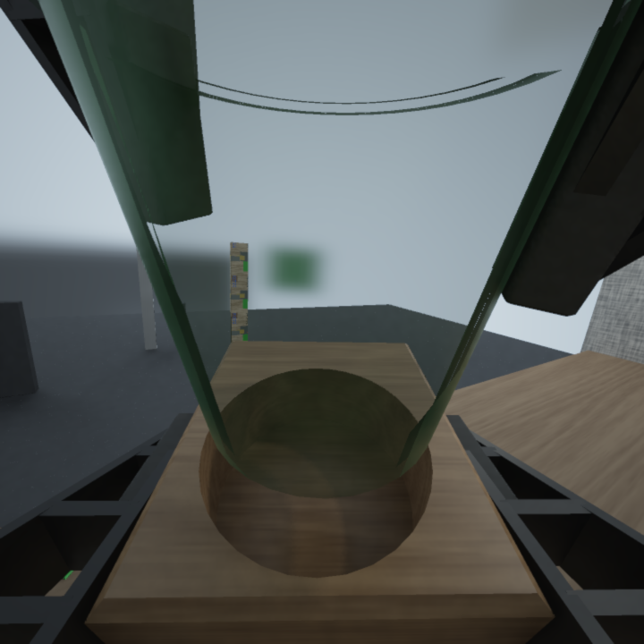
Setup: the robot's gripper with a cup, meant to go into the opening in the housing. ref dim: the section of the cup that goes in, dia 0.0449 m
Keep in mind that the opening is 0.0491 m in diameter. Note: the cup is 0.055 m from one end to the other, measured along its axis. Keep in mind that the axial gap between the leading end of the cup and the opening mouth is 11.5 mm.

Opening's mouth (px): (317, 436)
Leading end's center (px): (321, 389)
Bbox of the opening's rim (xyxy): [199, 368, 432, 575]
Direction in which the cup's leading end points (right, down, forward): [-0.03, 0.89, 0.45]
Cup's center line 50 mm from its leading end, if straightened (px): (331, 85)
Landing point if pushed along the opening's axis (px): (320, 428)
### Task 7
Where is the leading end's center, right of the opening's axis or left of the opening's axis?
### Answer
Right
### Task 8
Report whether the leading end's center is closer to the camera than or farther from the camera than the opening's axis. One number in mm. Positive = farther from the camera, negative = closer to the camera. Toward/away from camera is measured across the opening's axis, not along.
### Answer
2.2
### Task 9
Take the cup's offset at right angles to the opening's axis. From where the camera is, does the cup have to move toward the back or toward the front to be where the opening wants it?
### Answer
front
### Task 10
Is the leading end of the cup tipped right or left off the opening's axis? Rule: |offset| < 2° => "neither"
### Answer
neither
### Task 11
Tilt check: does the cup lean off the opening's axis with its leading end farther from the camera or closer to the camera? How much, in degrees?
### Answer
Closer, 1°
